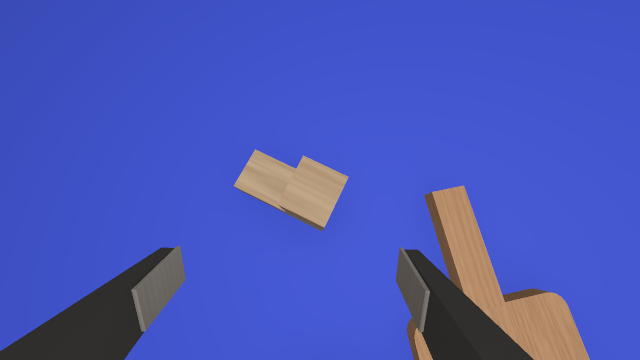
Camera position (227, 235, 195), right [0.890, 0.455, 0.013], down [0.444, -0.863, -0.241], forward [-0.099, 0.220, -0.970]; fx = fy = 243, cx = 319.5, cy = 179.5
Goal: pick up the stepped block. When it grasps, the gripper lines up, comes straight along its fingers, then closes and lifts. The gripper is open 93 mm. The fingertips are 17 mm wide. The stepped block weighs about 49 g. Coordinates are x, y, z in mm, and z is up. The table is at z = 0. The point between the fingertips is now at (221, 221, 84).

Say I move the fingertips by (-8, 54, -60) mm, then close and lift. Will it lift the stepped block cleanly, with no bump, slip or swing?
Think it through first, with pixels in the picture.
Open fingertips: (261, 180) and (388, 182)
Their height above the table: 24 mm
Way in: clear.
The fingers overlap it by 45 mm from their tips.
Width at the pads: 37 mm
Once gripped, the pads press on it head-on.
Weight: about 49 g
Center of mass: (299, 193)
The pads can hold that.
Answer: Yes
